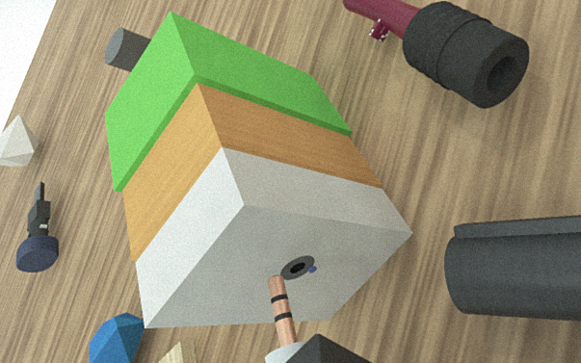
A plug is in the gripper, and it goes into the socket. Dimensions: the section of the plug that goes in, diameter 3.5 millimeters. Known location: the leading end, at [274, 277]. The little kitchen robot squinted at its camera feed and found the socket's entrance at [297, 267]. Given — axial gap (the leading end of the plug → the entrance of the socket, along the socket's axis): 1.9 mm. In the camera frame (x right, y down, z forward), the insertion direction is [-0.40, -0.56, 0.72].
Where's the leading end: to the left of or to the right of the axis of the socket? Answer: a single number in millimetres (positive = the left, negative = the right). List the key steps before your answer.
Leading end at [274, 277], socket at [297, 267]
Gap along the axis ≈ 1.9 mm
Pushed straight in, it lands at [271, 269]
Its miss has a component of 24.7 px to the left
Scale that way ≈ 4.69 px/mm
Offset = 24.7 / 4.69 = 5.3 mm
=> +5.3
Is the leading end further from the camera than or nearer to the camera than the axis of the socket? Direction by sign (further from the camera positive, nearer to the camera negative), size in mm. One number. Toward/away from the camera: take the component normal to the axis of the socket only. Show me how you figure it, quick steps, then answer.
Leading end at [274, 277], socket at [297, 267]
Gap along the axis ≈ 1.9 mm
Pushed straight in, it lands at [271, 269]
Its miss has a component of 10.6 px nearer to the camera
Scale that way ≈ 2.24 px/mm
Offset = 10.6 / 2.24 = 4.7 mm
=> -4.7
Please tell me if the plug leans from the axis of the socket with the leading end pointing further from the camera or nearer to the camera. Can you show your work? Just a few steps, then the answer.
Leading end at [274, 277]
10 mm back along its center line: [285, 328]
If it were straight, that would be at [292, 322]
The difference has a component of 2.6 px further from the camera
At about 2.11 px/mm, that's 2.6 / 2.11 = 1.2 mm
Its tail end leans asin(1.2 / 10) = 7° that way, so its leading end points nearer to the camera
=> Nearer
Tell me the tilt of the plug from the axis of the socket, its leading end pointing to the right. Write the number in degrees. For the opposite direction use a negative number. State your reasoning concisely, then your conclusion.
Leading end at [274, 277]
10 mm back along its center line: [285, 328]
If it were straight, that would be at [292, 322]
The difference has a component of 8.7 px to the left
At about 5.3 px/mm, that's 8.7 / 5.3 = 1.6 mm
Its tail end leans asin(1.6 / 10) = 9° that way, so its leading end points to the right
=> +9
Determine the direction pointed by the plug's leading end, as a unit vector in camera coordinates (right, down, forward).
[-0.27, -0.70, 0.66]
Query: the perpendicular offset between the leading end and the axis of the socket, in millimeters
7.1
